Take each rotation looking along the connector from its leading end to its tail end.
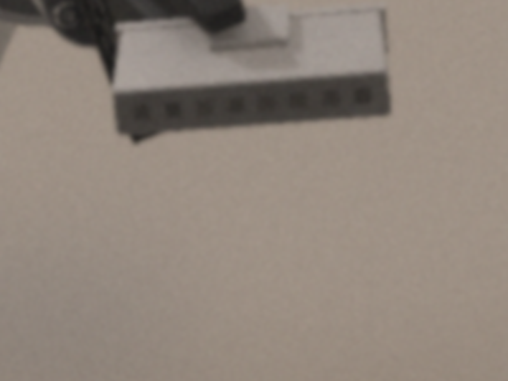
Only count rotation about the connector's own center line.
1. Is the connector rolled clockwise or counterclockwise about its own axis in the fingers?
clockwise

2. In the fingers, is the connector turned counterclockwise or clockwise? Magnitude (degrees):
clockwise, 13.3°
